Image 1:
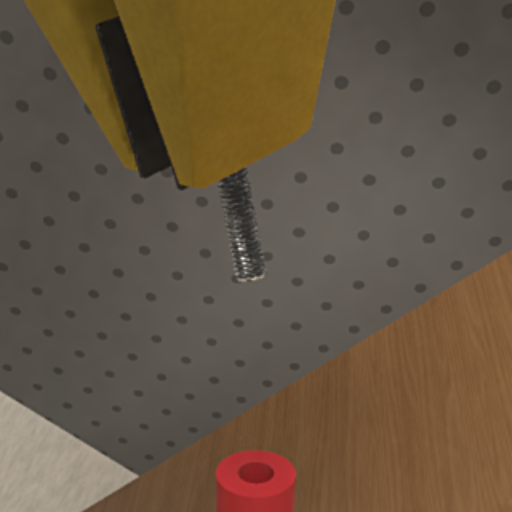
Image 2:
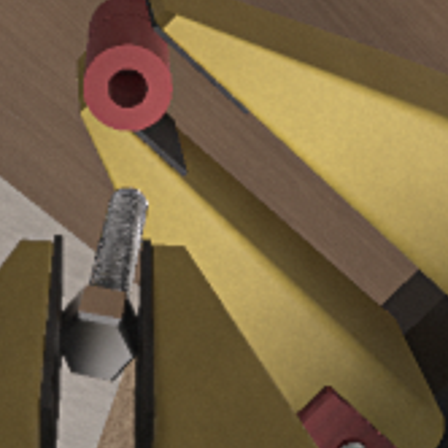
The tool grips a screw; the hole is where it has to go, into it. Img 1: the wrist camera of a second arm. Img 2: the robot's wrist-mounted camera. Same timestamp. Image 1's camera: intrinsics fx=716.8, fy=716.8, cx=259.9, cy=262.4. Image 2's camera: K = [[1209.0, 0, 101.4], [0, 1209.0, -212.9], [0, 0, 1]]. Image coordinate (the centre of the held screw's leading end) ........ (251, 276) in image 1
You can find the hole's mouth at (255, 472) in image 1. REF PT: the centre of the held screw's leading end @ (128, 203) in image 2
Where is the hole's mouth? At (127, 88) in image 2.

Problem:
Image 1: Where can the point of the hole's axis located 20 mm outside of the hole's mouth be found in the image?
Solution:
(258, 342)
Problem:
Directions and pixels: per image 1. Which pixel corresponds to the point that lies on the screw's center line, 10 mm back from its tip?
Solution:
(236, 200)
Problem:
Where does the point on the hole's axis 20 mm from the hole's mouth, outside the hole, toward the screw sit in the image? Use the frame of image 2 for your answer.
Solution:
(128, 151)
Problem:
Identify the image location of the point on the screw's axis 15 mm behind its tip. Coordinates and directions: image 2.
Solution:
(107, 297)
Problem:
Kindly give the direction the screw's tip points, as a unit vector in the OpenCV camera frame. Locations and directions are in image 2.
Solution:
[0.15, -0.23, 0.96]
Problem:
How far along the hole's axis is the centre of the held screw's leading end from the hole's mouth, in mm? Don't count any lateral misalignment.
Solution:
29.6 mm
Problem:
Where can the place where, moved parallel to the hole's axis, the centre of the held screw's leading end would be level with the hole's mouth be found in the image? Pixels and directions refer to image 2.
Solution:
(127, 99)
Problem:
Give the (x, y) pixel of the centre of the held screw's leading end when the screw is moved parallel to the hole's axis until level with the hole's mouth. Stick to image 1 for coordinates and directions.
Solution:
(248, 476)
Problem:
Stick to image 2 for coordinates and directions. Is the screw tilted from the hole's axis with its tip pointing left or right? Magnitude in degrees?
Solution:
right, 8°
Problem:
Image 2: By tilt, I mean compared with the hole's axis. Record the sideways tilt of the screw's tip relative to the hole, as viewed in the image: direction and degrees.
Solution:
Right, 8°
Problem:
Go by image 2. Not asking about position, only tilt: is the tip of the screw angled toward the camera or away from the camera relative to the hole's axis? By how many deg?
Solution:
toward, 8°
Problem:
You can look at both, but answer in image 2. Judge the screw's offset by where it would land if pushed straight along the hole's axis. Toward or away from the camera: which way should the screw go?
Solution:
Toward the camera
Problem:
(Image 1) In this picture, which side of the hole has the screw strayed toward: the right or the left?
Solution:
It has strayed toward the left.
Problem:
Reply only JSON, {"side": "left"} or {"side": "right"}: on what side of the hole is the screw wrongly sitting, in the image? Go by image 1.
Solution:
{"side": "left"}
